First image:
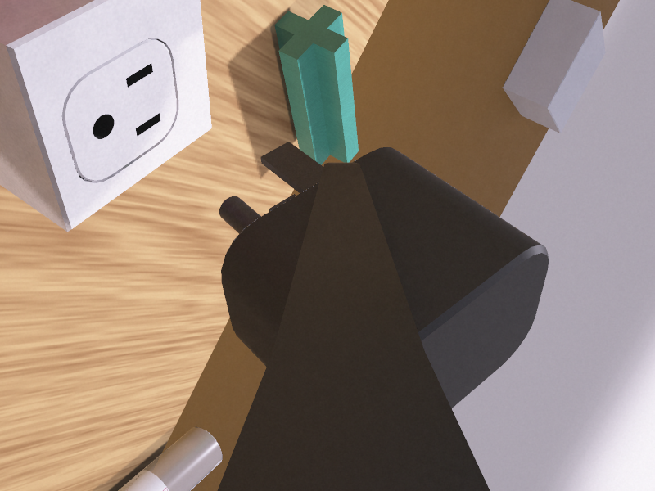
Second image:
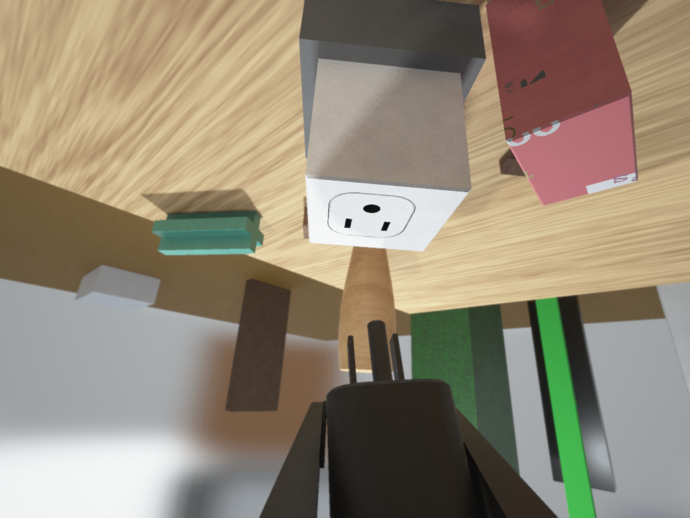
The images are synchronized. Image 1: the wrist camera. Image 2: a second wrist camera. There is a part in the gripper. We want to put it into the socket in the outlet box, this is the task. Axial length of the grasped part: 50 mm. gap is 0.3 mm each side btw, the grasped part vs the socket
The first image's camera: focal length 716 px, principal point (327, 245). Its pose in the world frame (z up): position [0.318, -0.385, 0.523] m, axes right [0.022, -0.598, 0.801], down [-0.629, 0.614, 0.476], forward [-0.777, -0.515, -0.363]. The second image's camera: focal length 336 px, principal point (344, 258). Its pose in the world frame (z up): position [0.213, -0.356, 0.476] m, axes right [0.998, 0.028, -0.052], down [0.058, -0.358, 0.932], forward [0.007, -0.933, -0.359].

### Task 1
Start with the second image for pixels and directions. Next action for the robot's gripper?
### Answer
Swing the part's back end 7° to the left and 12° away from the viewer, pivoting on its tip. Roll it 2° clockwise, as seen from its back end. Shift the part 2 mm to the left and 2 mm away from the viewer. Then push it straight in.
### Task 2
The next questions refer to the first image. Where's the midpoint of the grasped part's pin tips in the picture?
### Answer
(255, 191)
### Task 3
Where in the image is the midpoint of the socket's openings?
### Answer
(125, 112)
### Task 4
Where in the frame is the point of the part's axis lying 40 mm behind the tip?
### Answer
(411, 320)
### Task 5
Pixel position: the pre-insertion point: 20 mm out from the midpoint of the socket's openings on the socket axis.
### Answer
(197, 154)
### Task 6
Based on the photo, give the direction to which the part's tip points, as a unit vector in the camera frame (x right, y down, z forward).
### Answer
[-0.65, -0.53, 0.55]
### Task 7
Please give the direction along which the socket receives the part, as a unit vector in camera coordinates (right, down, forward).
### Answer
[-0.80, -0.48, 0.36]
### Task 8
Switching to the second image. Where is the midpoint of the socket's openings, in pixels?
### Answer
(369, 217)
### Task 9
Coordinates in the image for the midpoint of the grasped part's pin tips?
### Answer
(373, 331)
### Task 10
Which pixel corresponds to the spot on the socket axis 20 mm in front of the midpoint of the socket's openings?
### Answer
(367, 276)
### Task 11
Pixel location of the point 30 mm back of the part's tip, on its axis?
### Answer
(387, 455)
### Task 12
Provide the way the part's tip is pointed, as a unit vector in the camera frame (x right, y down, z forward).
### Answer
[-0.06, -0.83, 0.55]
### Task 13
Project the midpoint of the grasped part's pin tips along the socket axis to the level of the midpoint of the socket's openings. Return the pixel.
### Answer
(376, 215)
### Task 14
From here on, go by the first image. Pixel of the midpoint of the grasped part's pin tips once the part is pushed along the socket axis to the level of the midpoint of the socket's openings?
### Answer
(116, 109)
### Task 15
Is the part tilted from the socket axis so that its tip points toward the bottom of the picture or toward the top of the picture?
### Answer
Up
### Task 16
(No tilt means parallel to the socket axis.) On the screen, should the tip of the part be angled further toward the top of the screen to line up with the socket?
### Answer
No
